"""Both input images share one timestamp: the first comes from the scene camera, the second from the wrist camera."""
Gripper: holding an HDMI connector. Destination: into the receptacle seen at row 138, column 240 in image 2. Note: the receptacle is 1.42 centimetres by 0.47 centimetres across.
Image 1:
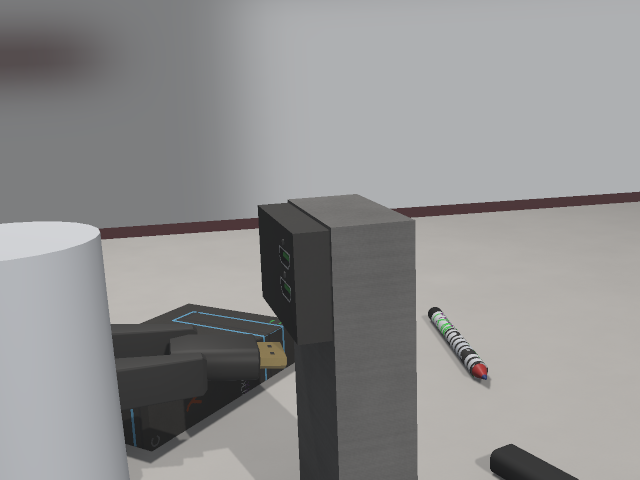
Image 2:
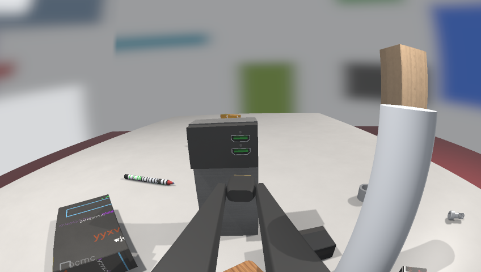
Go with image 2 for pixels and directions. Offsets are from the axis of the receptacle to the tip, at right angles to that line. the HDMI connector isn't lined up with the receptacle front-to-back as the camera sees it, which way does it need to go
forward, toward the camera
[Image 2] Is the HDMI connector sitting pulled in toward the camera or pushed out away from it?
Pushed out away from the camera, 32.8 mm.
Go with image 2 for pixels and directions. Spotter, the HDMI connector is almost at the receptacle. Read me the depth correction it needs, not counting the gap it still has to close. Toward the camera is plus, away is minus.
+32.8 mm
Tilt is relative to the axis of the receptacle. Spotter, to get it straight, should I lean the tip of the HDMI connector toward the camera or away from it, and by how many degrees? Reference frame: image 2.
Toward the camera, 6°
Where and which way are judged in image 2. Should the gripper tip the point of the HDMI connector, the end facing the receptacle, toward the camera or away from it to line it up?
Toward the camera
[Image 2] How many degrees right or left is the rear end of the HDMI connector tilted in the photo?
3° left.
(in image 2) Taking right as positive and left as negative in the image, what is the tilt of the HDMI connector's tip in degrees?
3°
